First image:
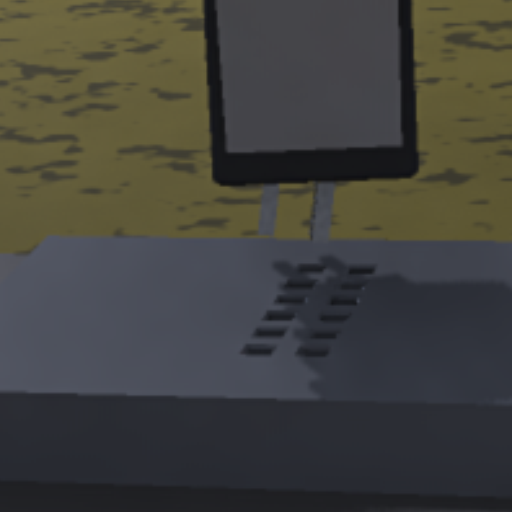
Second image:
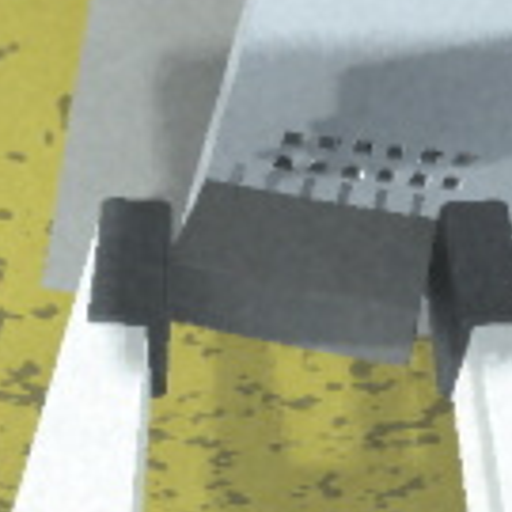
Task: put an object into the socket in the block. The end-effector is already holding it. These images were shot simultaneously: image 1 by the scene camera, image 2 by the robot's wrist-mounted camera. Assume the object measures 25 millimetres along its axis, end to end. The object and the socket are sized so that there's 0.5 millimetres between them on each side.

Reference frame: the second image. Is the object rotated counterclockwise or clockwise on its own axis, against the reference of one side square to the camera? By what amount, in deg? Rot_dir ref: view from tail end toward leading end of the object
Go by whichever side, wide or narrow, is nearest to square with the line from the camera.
8.4 degrees counterclockwise
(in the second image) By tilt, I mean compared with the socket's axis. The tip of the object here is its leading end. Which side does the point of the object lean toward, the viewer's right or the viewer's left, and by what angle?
The viewer's right, 12.8°
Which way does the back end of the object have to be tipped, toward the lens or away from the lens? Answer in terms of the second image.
Away from the lens
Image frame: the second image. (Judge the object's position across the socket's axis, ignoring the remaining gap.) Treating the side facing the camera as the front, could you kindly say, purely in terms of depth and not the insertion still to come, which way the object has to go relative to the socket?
Toward the front
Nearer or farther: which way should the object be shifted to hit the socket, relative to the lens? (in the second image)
Nearer
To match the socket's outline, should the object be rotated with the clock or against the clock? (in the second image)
with
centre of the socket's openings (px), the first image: (312, 307)
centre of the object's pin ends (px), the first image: (292, 234)
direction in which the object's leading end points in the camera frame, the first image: [-0.12, 0.99, -0.08]
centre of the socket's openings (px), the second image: (375, 163)
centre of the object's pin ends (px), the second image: (327, 197)
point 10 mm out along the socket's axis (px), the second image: (380, 215)
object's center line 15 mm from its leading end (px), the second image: (305, 266)
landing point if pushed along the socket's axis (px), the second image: (325, 171)
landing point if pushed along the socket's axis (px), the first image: (294, 286)
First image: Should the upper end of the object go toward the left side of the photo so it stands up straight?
Yes
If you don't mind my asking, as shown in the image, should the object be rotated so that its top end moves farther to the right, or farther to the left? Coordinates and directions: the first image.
Its top end should move 9.3° farther to the left.
